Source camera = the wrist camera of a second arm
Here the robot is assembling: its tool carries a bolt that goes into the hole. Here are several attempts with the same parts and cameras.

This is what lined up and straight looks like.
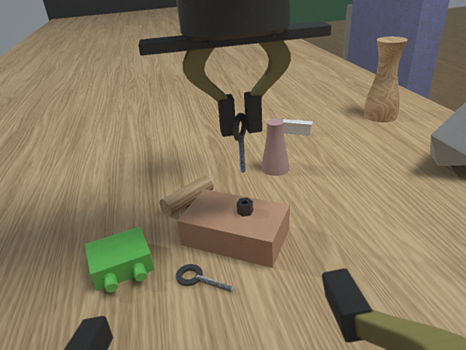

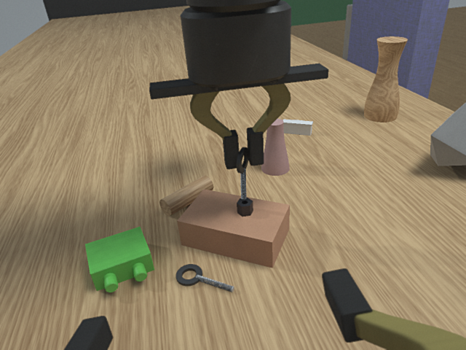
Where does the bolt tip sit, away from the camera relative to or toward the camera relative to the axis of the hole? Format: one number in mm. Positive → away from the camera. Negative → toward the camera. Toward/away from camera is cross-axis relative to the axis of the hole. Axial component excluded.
4.0

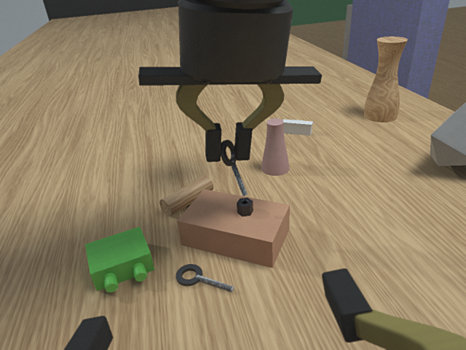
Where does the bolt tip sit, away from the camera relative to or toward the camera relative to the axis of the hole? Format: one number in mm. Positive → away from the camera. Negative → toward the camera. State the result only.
-1.4

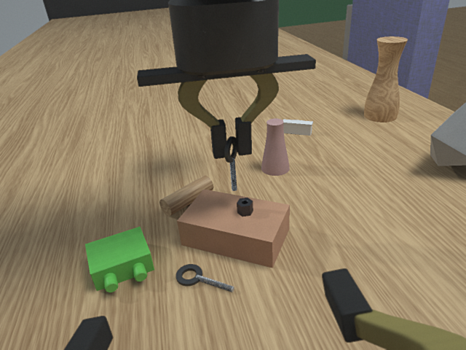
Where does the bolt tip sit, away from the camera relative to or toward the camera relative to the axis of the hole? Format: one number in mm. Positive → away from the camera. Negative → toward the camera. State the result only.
7.0

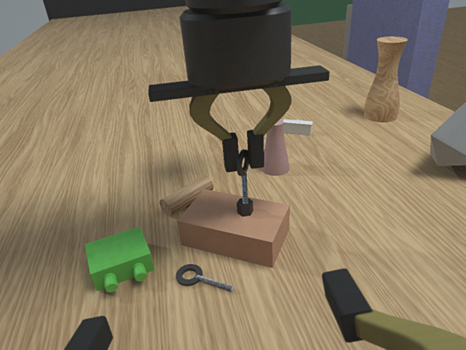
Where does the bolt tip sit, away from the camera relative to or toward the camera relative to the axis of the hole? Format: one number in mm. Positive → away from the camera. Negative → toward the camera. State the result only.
-1.2

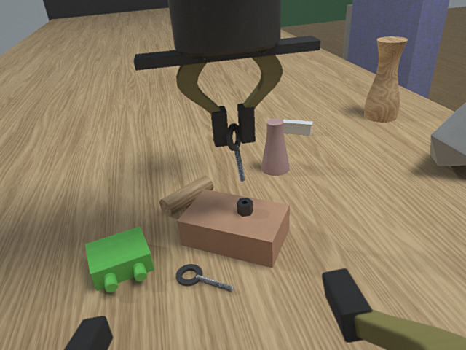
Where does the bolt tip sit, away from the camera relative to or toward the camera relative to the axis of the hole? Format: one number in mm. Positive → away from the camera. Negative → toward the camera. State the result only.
1.1

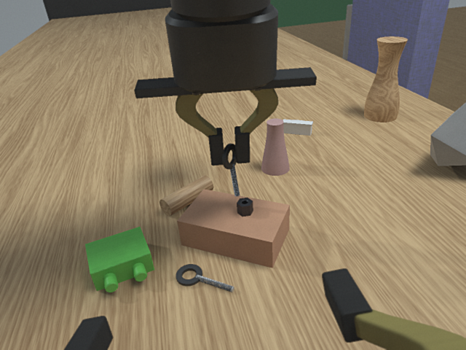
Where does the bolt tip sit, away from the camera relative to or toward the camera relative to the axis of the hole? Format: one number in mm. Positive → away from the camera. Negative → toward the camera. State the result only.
8.0
